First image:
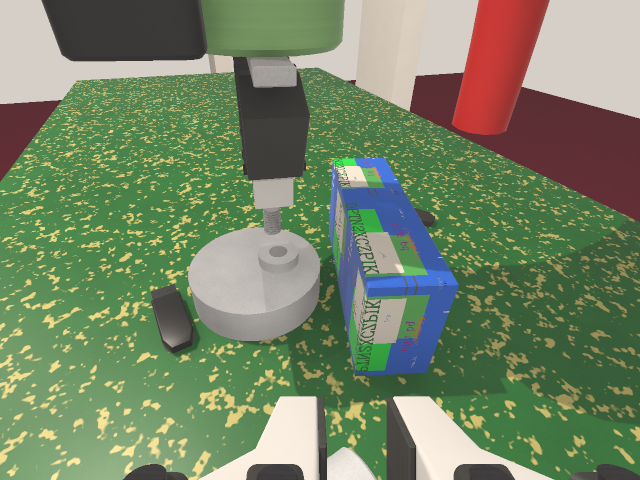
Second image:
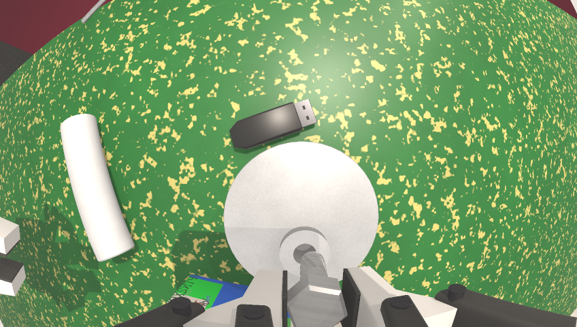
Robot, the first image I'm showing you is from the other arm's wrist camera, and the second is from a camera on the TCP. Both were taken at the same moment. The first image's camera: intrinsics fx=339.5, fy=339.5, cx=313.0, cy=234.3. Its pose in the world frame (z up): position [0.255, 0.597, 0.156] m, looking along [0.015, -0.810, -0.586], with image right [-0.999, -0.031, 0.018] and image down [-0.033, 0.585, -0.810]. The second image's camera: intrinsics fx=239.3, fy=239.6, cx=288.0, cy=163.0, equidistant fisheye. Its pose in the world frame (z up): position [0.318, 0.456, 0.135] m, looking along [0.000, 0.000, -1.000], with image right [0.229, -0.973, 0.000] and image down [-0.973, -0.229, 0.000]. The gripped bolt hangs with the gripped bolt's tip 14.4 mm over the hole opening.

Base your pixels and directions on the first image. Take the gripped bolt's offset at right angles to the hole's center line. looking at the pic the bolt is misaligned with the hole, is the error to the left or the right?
to the left
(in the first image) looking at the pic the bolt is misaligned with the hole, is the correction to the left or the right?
to the right
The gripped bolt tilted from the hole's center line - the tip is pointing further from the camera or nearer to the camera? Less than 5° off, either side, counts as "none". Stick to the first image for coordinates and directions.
none
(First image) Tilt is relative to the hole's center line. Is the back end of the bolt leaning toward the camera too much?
Yes
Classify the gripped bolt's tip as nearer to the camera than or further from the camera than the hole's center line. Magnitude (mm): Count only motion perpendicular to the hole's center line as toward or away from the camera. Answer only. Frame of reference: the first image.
Further, 2 mm
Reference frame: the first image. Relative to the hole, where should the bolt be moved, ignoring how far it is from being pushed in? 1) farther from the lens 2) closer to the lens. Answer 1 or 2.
2
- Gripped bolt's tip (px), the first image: [272, 230]
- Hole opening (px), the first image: [278, 251]
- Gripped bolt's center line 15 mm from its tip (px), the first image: [271, 208]
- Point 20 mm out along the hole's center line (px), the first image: [276, 223]
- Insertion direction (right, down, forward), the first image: [-0.02, 0.81, 0.59]
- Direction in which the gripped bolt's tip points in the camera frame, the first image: [-0.03, 0.78, 0.63]
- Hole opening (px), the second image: [304, 254]
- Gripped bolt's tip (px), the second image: [312, 261]
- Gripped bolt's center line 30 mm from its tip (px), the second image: [316, 300]
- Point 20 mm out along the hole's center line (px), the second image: [308, 272]
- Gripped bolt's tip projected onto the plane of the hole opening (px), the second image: [309, 249]
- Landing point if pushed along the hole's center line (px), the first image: [273, 249]
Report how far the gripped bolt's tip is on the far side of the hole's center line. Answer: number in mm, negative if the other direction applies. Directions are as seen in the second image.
-2
